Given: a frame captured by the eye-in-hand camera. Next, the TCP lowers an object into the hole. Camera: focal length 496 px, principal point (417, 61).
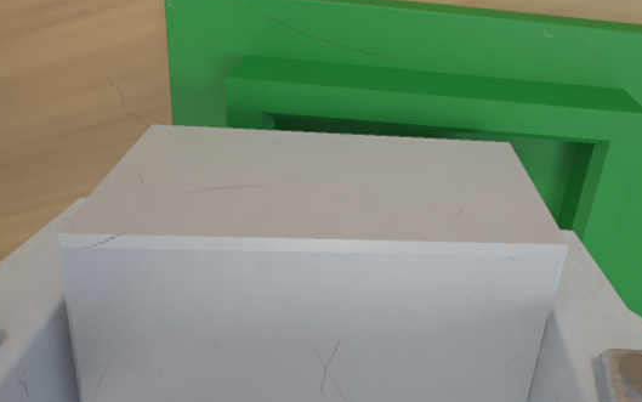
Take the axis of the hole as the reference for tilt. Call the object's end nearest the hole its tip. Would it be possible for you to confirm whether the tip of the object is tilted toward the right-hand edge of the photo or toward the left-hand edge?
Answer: It is tilted toward the left-hand edge.

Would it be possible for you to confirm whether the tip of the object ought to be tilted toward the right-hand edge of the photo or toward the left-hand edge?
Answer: It ought to be tilted toward the right-hand edge.

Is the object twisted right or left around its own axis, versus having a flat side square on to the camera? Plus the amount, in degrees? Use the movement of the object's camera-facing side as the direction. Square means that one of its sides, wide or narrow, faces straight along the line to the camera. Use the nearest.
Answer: 1° left

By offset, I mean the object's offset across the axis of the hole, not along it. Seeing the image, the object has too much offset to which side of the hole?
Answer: The left

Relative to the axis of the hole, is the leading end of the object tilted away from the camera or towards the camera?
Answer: Away

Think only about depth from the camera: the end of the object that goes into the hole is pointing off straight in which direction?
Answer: Away from the camera

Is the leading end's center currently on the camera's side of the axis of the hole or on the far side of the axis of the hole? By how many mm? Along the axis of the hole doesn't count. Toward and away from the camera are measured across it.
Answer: 6 mm to the camera's side

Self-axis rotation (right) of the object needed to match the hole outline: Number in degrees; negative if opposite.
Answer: 0

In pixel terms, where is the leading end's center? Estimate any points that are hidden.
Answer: (333, 219)

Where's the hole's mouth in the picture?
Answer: (427, 220)

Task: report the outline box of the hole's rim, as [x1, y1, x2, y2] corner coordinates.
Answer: [269, 122, 598, 302]

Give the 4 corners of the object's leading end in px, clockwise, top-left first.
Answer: (161, 127), (501, 144), (473, 294), (171, 292)

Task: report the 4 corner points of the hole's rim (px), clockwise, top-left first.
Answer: (271, 122), (598, 148), (556, 302), (269, 286)

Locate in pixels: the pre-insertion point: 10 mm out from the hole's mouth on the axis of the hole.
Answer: (431, 262)

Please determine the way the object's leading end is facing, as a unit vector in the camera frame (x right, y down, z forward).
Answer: [-0.10, -0.33, 0.94]

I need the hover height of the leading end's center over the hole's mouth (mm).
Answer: 7

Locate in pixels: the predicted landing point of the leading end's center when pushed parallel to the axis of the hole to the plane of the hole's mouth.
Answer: (338, 191)
